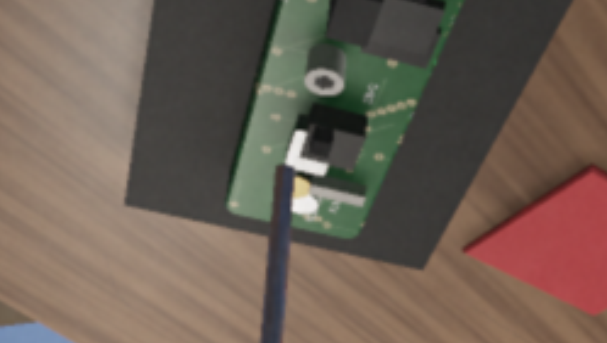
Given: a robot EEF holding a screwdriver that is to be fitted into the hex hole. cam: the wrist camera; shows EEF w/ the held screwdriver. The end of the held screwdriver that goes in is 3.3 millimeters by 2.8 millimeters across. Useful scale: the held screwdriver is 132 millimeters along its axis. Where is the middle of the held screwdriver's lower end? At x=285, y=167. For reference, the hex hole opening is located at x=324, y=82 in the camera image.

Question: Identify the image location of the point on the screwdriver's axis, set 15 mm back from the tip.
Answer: x=278, y=261
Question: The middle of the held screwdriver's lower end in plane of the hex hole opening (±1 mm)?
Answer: no
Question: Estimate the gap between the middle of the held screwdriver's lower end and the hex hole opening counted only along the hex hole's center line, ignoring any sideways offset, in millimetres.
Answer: 18.8
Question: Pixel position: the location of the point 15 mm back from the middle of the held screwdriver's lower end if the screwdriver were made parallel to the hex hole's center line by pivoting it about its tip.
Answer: x=275, y=254
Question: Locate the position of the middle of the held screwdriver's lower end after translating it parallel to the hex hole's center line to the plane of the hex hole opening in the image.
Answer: x=298, y=64
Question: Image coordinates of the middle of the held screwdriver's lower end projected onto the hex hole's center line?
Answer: x=312, y=184
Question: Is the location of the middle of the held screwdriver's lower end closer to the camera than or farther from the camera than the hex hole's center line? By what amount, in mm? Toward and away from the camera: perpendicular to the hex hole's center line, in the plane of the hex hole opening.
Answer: 3.1 mm closer
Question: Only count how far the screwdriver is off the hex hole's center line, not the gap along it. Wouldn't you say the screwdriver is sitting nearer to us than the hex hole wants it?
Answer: Yes
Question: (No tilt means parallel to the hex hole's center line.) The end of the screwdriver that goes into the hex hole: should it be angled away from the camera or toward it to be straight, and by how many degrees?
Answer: Away from the camera, 7.7°
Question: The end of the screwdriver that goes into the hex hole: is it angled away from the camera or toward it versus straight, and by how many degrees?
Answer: Toward the camera, 7.7°
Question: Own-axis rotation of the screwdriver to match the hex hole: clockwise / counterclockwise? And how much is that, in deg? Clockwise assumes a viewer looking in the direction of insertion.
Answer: Can't tell exactly from this view: probably between 30.0 deg clockwise and 12.0 deg counterclockwise. A closer look or another angle would help.
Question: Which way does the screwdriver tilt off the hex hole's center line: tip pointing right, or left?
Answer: left
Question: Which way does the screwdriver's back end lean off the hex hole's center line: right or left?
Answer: right
